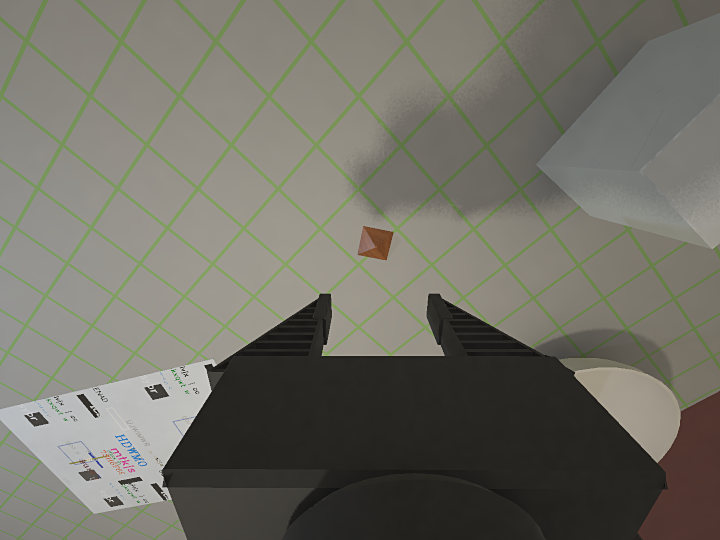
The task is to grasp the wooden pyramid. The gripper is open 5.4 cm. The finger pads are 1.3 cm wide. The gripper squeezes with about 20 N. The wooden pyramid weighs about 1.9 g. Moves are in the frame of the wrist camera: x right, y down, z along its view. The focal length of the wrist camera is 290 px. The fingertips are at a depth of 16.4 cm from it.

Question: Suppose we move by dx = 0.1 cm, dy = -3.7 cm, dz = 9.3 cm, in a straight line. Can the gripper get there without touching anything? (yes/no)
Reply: yes

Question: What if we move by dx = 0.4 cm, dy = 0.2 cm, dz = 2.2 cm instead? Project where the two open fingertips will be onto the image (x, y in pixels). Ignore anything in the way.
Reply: (341, 304) and (425, 304)

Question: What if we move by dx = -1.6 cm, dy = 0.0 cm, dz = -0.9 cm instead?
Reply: (300, 307) and (401, 307)

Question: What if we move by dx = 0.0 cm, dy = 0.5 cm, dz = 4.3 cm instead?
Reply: (337, 304) and (413, 304)

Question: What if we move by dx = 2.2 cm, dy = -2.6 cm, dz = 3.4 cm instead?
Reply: (369, 260) and (448, 260)
